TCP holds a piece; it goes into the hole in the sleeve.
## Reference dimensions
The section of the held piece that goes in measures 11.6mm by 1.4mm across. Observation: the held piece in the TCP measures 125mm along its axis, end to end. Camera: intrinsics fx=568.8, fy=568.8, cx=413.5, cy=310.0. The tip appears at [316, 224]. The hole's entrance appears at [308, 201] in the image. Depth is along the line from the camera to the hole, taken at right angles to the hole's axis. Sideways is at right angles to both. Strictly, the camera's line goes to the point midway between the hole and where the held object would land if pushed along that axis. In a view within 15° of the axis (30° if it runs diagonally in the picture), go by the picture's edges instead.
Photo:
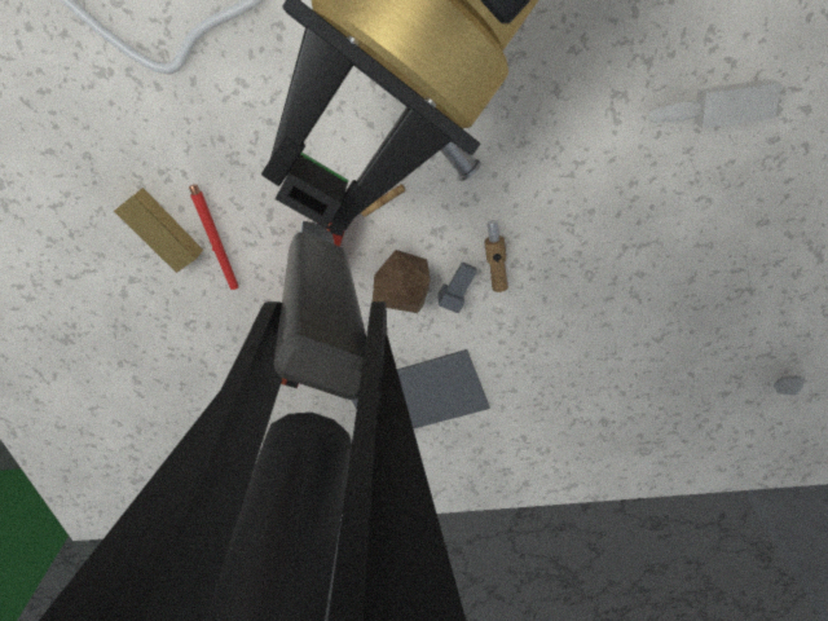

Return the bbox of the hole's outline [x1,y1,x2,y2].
[288, 186, 327, 215]
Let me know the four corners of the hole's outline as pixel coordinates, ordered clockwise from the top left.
[293, 186], [327, 206], [322, 215], [288, 196]
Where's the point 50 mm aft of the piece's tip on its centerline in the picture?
[318, 259]
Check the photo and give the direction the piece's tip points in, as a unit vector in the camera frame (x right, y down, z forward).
[-0.17, -0.35, 0.92]
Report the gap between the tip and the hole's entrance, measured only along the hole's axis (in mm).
7.5 mm
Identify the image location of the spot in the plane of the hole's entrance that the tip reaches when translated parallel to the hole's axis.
[319, 217]
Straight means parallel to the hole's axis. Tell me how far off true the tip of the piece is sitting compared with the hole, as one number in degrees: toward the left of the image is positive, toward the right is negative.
4°
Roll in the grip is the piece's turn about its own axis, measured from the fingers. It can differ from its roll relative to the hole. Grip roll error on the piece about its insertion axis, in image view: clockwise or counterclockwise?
clockwise
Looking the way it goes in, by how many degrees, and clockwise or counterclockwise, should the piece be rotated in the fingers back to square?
It should be rotated 26° counterclockwise back to square.
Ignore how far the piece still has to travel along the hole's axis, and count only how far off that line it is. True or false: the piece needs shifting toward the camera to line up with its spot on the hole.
True
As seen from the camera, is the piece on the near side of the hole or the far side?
far
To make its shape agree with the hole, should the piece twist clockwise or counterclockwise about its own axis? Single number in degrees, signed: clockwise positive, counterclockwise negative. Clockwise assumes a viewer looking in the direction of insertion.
6
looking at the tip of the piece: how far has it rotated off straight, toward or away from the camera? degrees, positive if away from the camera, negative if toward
+13°
